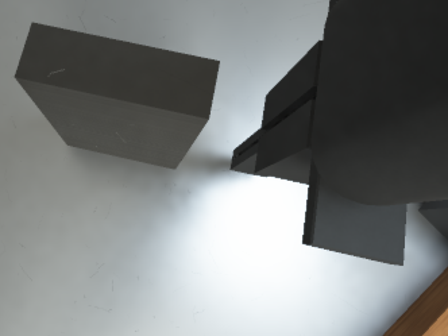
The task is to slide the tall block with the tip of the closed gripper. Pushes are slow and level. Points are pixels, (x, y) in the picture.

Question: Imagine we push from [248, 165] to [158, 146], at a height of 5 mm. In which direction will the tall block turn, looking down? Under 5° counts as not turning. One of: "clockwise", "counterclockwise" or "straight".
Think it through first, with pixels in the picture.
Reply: In the picture, it goes mostly left.
The center of mass is at [122, 115]. Projected to the push's height, it's at [124, 138].
The push's line passes through the center of mass.
Pushing left, through the center of mass, slides it with almost no turn.
Answer: straight
